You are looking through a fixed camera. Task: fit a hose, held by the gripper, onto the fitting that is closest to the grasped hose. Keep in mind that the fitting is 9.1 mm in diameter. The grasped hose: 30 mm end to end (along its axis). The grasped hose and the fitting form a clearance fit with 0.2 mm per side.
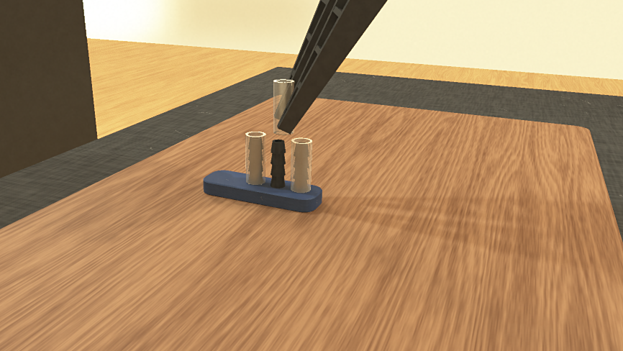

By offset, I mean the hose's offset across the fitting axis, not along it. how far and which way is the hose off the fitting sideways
3.0 mm right
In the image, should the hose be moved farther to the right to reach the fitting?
No
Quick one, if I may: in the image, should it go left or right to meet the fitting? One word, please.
left
